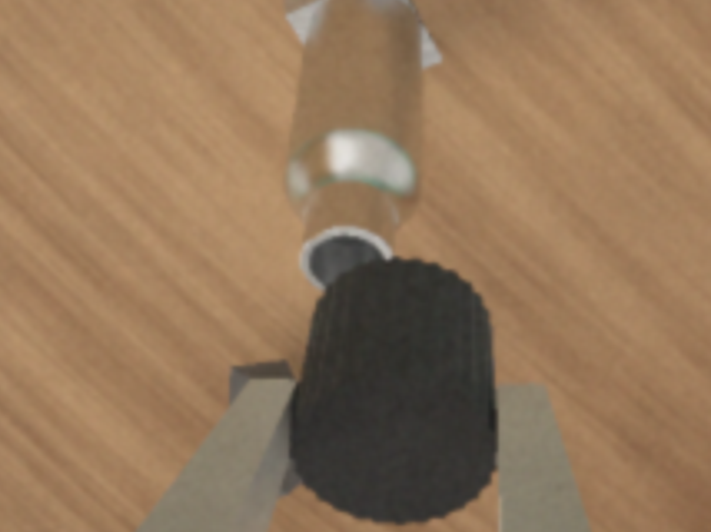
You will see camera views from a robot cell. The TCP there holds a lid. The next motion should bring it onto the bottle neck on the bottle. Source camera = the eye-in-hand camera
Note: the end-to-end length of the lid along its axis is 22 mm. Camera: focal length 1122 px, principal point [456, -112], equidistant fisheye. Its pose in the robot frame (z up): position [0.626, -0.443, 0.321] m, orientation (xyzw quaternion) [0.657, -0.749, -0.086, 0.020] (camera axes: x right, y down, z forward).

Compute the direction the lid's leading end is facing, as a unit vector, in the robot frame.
[0.10, 0.07, -0.99]
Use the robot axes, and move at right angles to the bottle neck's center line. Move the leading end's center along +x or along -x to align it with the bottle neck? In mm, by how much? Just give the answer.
12.8 mm -x
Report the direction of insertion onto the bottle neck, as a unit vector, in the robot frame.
[0.24, 0.08, -0.97]
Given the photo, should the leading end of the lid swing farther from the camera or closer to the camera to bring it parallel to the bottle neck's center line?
Closer
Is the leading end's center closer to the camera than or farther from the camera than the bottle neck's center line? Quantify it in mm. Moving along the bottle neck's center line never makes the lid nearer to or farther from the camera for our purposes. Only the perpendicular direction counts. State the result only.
15.0 mm closer
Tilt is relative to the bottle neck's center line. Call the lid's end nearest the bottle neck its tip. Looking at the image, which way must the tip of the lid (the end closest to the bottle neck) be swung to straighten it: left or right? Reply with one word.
left
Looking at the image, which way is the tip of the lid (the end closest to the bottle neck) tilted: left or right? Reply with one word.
right
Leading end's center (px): [401, 330]
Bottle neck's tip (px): [347, 264]
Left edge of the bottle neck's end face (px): [299, 261]
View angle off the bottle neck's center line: 41.7 degrees
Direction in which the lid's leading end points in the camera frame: [0.00, -0.24, 0.97]
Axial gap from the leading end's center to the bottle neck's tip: 28.2 mm
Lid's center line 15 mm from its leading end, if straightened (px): [400, 427]
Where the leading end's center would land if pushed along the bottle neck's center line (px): [403, 186]
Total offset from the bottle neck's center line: 16.7 mm
